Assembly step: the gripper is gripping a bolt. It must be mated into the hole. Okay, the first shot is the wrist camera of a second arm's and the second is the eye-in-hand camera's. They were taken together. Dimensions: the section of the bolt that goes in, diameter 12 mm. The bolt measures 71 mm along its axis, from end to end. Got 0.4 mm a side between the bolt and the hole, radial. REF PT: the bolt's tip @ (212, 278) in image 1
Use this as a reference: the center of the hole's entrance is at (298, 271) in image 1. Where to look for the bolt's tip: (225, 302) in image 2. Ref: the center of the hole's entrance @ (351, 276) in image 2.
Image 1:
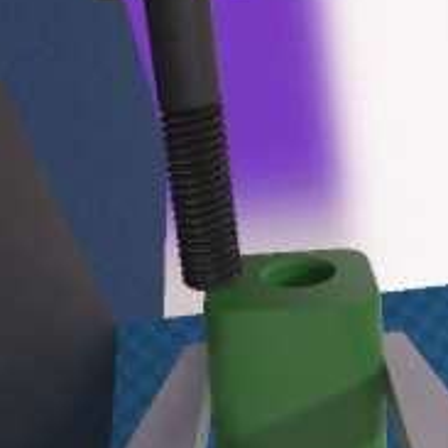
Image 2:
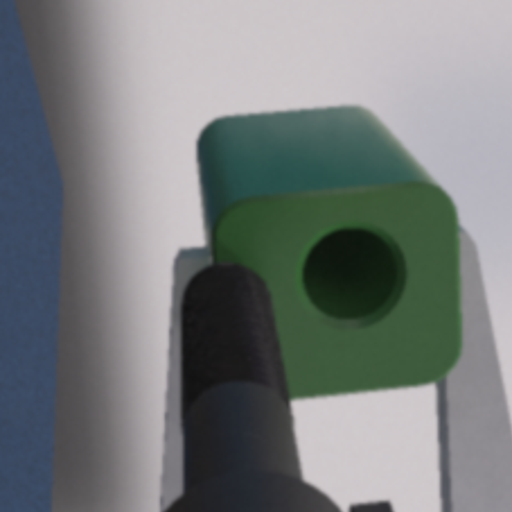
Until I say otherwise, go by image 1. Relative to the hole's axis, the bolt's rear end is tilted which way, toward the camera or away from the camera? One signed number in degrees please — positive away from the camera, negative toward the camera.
-4
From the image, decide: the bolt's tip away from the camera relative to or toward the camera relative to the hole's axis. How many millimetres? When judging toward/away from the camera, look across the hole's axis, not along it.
toward, 1 mm
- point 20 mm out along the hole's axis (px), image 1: (292, 173)
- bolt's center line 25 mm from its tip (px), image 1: (197, 155)
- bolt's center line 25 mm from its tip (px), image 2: (234, 387)
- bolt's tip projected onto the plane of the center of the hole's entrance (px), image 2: (225, 301)
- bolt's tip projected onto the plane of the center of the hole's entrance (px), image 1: (212, 280)
